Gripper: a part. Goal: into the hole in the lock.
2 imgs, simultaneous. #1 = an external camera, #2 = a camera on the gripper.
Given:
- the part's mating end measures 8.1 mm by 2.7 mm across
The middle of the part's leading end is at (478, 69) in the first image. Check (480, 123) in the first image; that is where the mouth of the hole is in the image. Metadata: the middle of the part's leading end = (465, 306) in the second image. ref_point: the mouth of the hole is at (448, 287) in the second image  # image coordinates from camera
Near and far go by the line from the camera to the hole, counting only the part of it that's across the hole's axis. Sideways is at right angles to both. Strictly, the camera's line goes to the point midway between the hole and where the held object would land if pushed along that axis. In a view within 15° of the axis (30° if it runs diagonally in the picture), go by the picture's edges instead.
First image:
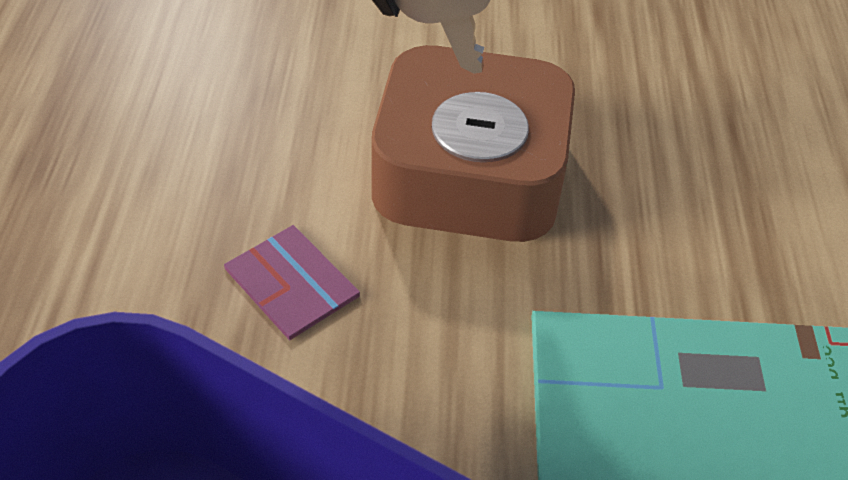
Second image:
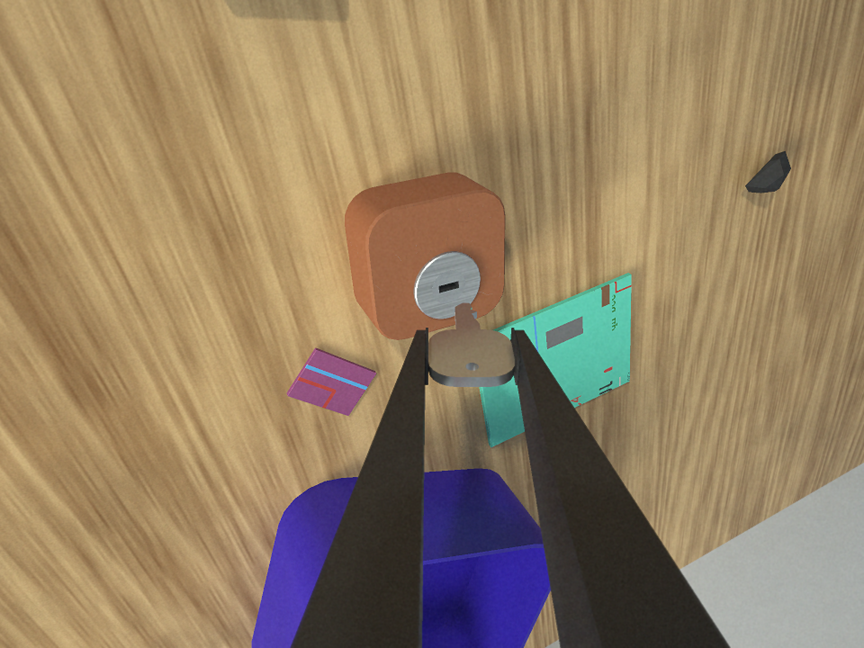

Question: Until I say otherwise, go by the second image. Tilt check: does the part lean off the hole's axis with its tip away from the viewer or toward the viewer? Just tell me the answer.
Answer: away
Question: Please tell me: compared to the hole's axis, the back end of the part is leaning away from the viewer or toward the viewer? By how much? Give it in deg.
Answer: toward, 15.7°
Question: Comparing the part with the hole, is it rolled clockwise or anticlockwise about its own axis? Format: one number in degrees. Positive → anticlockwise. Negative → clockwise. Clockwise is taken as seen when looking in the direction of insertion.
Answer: -3.1
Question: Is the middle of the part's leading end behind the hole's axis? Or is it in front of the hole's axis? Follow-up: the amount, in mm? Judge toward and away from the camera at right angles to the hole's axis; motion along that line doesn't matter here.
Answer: in front, 2 mm
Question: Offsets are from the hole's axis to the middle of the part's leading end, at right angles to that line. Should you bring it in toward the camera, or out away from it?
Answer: Out away from it
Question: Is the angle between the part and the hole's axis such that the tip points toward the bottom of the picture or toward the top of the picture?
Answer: up
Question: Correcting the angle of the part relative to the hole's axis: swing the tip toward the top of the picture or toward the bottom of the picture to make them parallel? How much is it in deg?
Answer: down, 19.1°
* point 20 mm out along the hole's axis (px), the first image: (486, 69)
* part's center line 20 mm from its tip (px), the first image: (453, 11)
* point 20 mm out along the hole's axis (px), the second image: (473, 309)
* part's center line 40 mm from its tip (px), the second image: (471, 371)
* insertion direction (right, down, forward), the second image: [-0.41, -0.46, 0.79]
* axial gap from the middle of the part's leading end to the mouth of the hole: 18 mm
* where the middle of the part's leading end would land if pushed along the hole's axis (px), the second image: (443, 285)
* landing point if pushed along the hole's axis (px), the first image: (473, 119)
